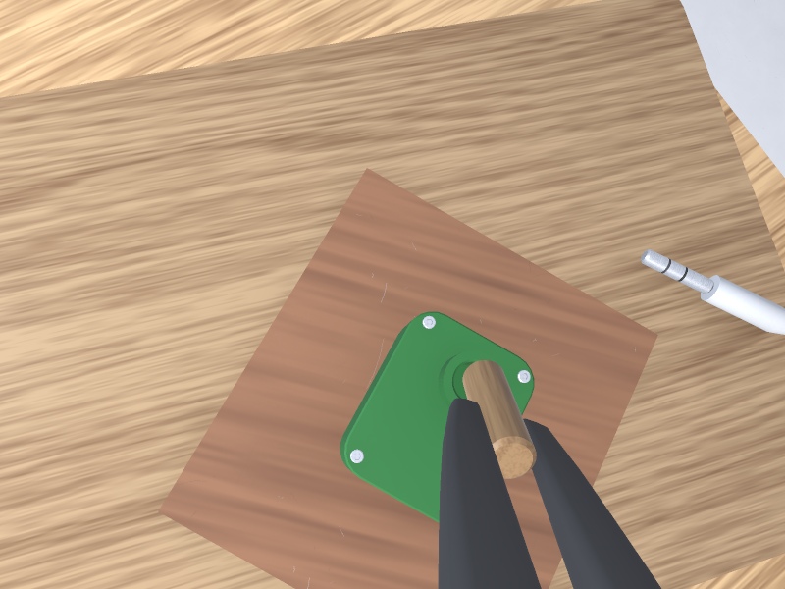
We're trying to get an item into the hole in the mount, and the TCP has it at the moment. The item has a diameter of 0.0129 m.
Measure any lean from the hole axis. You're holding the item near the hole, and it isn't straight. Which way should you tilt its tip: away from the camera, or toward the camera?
toward
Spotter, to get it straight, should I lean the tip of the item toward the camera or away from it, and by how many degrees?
Toward the camera, 15°
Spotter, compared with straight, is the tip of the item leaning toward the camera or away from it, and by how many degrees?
Away from the camera, 15°
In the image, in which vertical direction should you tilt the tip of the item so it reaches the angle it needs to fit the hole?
Down
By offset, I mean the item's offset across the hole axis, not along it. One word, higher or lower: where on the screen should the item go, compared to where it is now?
lower
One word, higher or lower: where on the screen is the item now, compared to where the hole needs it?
higher
